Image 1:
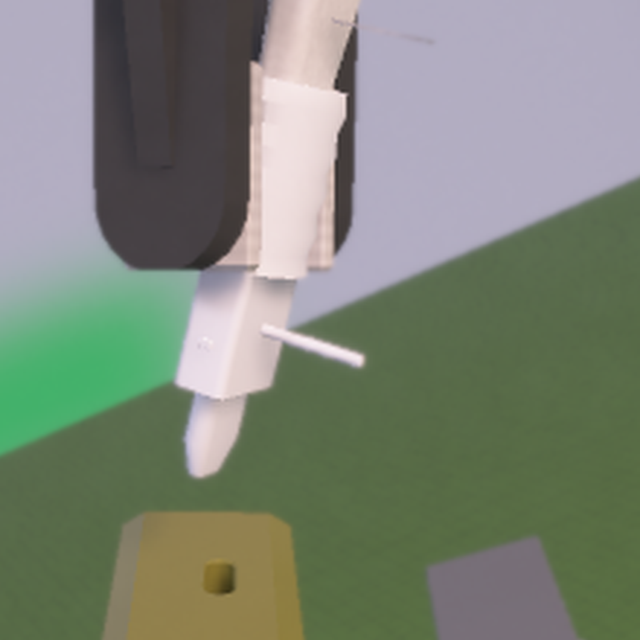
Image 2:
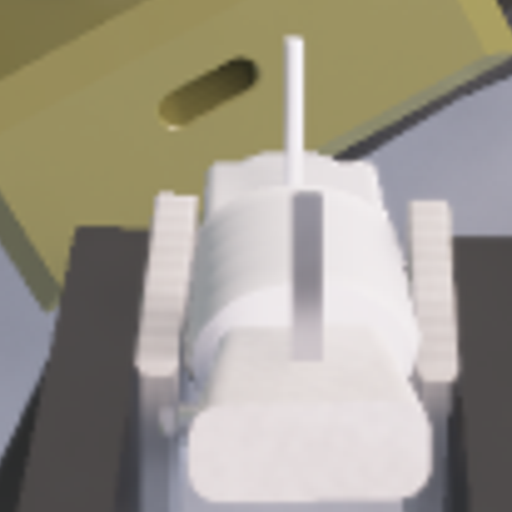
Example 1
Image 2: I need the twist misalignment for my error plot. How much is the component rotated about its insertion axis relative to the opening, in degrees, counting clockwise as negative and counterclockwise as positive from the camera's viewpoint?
-28°
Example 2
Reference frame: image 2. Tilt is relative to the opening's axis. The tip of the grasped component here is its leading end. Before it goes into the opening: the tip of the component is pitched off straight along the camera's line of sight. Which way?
Away from the lens
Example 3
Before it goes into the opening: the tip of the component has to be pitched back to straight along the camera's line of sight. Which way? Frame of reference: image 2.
Toward the lens
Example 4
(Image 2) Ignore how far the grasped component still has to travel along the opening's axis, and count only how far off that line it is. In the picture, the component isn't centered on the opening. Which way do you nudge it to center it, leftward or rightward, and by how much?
Leftward, 4 mm
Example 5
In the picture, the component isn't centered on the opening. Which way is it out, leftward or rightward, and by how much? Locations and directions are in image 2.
Rightward, 4 mm
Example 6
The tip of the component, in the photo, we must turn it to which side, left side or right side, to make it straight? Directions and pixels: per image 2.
left
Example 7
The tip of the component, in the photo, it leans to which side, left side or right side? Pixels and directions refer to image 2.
right
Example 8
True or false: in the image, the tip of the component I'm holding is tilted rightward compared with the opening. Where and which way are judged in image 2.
True
